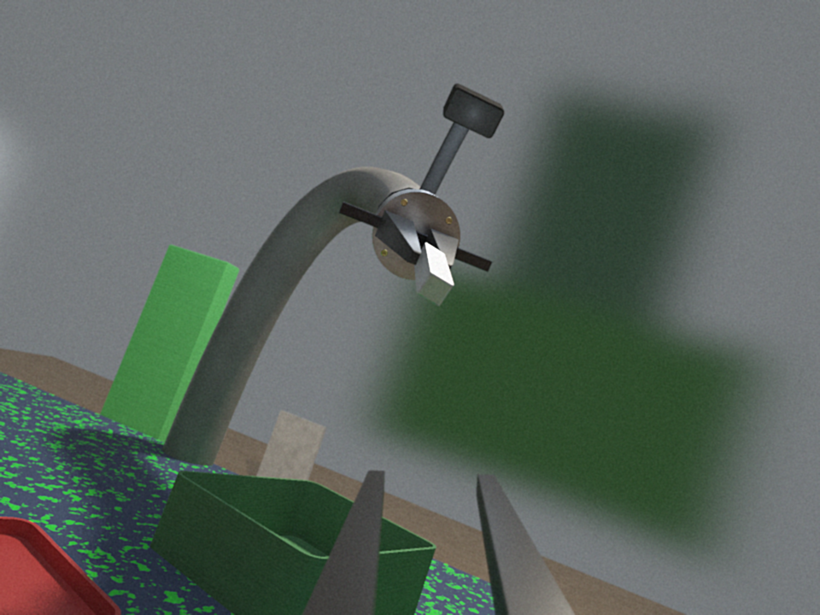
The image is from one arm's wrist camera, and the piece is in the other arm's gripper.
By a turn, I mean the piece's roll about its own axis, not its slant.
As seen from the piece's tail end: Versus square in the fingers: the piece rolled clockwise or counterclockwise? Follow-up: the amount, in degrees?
10° counterclockwise
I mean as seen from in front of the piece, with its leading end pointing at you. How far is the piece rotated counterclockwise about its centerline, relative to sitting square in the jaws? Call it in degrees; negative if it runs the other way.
-10
